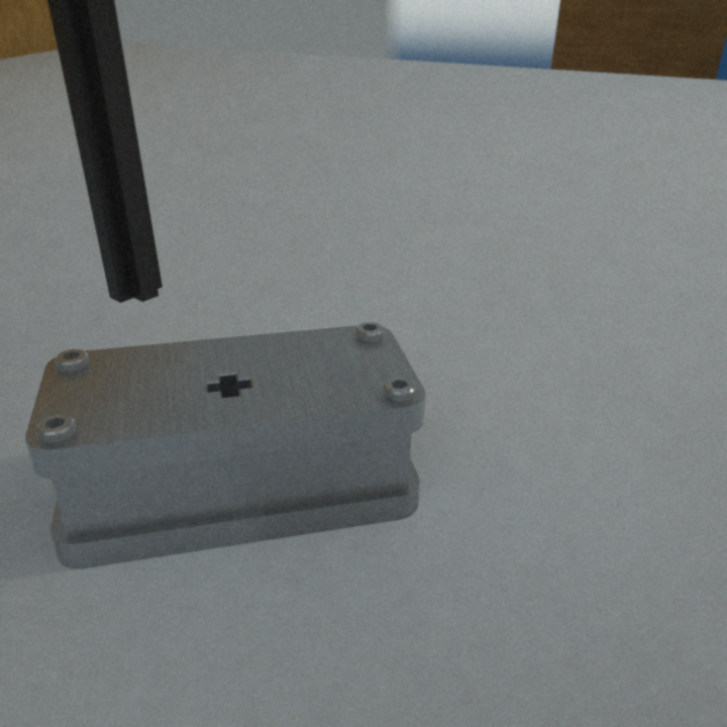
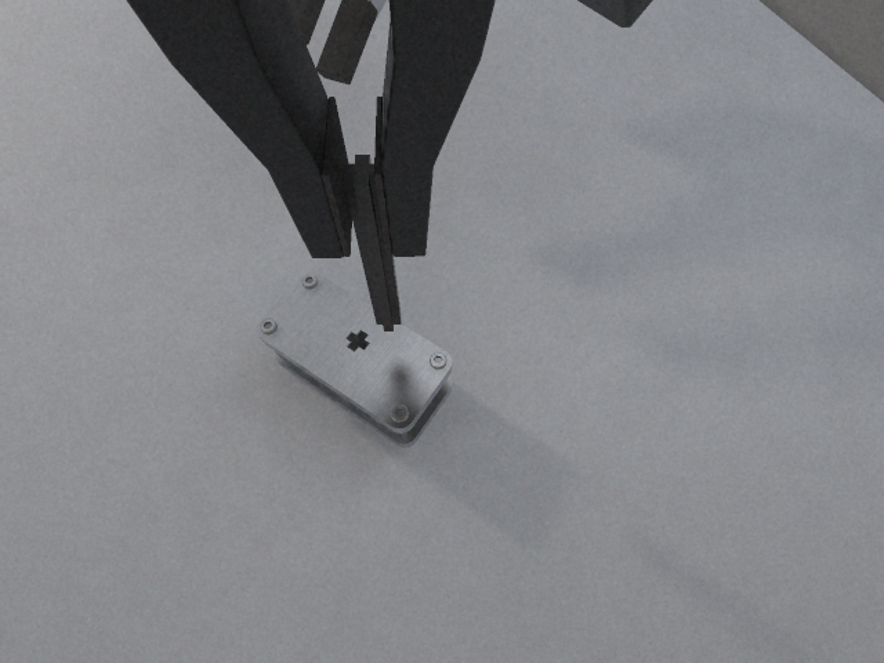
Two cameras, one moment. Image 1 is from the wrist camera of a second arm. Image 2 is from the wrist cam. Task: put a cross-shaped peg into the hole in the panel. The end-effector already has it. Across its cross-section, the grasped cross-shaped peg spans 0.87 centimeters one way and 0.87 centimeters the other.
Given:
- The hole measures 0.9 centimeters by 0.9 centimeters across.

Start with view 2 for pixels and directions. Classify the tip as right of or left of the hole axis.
right
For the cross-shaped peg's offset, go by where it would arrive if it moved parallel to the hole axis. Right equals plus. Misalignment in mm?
13.3 mm
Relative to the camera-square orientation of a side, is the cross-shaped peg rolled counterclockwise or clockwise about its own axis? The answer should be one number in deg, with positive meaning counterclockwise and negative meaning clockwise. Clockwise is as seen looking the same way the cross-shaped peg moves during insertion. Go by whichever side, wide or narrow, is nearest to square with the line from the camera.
-10
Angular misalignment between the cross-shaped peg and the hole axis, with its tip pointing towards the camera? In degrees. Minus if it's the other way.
-1
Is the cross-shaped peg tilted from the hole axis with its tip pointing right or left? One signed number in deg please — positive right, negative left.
-1
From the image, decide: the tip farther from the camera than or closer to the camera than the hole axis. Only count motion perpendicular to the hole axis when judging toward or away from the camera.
closer
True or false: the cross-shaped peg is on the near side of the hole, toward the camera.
True
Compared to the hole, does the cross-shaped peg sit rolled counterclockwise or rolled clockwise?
counterclockwise
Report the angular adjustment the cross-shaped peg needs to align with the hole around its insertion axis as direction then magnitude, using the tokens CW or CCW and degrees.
CW 36
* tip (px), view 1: [136, 292]
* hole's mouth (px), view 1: [229, 384]
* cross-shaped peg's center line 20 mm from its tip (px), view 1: [115, 182]
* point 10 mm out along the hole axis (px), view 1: [225, 342]
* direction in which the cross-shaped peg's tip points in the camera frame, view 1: [0.01, 0.86, 0.50]
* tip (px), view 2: [389, 320]
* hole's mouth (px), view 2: [357, 340]
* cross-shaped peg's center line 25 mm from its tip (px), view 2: [382, 284]
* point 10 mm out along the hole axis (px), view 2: [353, 329]
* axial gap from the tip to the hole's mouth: 24.6 mm
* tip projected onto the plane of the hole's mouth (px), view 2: [395, 348]
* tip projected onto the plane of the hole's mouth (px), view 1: [154, 406]
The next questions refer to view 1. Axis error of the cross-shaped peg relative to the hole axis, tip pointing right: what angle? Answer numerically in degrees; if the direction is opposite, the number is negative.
2
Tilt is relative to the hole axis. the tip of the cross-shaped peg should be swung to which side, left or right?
left
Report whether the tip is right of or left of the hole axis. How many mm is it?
15.0 mm left
